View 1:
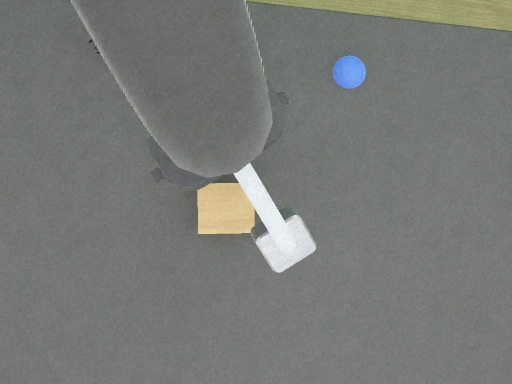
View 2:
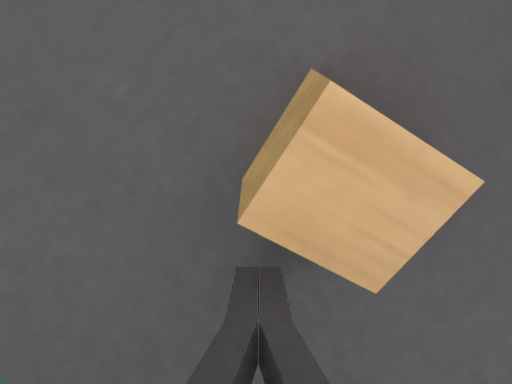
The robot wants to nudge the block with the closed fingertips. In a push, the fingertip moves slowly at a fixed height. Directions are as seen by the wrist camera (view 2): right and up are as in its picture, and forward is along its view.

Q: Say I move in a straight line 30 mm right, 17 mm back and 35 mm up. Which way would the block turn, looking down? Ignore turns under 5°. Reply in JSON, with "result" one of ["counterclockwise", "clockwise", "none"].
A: {"result": "counterclockwise"}
